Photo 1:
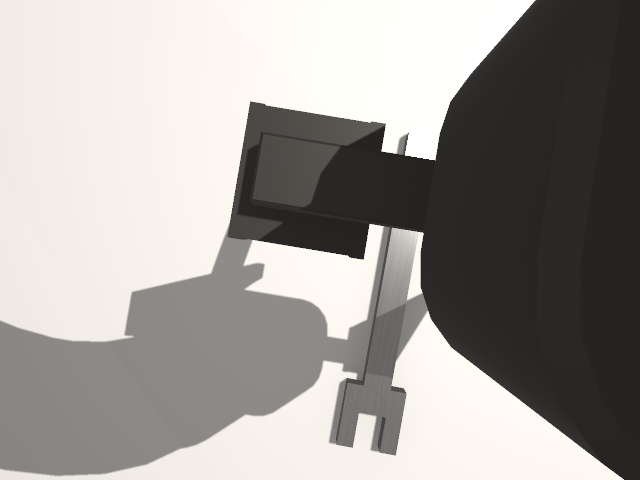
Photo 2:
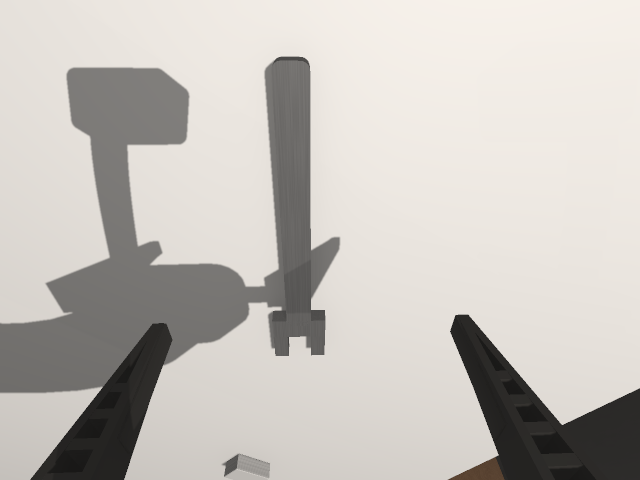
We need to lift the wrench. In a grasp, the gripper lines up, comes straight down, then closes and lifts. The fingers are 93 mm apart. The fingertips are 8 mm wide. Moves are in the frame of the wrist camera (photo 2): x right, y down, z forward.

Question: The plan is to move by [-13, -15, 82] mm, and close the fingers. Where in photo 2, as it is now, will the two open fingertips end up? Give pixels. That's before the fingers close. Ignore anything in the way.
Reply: [207, 266] and [374, 262]

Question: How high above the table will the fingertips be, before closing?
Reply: 12 mm

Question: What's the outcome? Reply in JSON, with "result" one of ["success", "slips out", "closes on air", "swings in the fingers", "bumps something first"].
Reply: {"result": "closes on air"}

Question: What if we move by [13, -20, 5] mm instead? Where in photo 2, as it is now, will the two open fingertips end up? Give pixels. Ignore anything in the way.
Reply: [213, 270] and [484, 263]

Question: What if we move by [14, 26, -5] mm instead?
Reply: [208, 420] and [504, 410]
